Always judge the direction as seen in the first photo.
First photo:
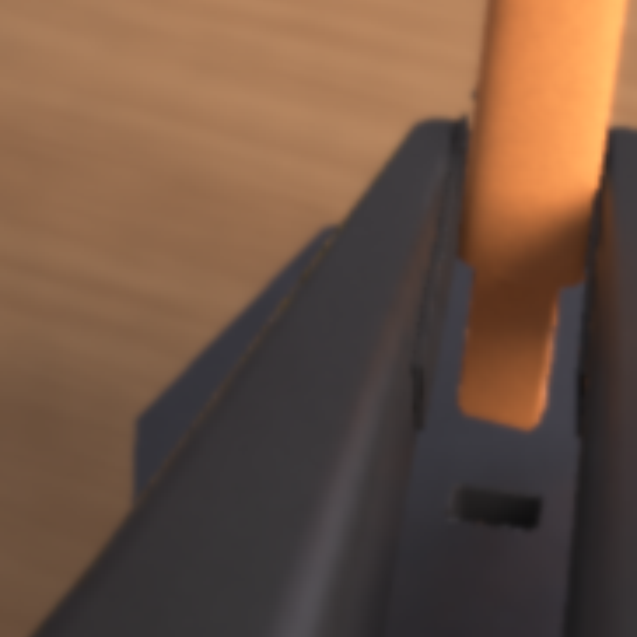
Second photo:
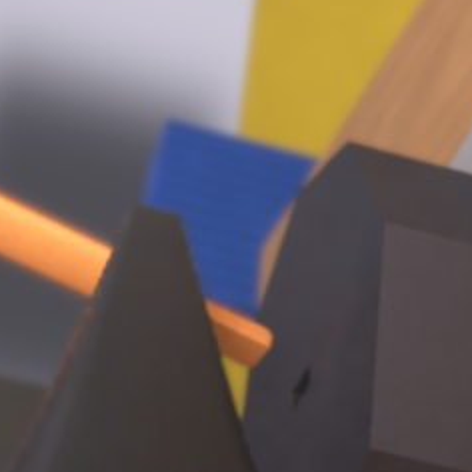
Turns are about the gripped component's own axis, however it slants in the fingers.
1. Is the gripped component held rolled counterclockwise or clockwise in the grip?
Clockwise
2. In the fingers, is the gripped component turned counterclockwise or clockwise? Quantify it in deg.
8 deg clockwise
